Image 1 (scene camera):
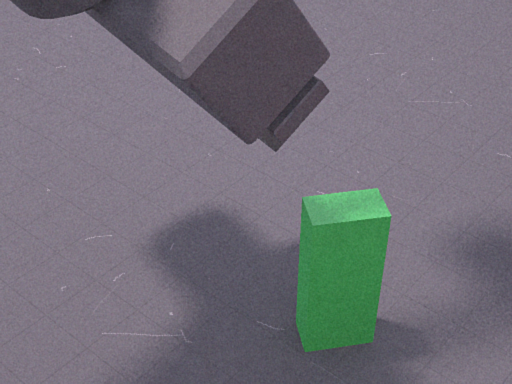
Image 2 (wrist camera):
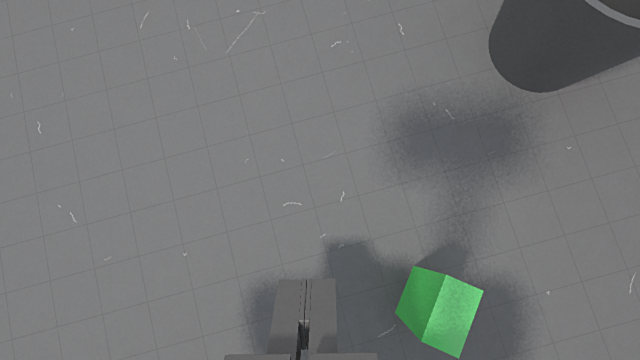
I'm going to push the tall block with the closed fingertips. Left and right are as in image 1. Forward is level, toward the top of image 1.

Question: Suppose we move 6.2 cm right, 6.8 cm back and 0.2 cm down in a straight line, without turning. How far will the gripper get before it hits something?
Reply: About 3.7 cm
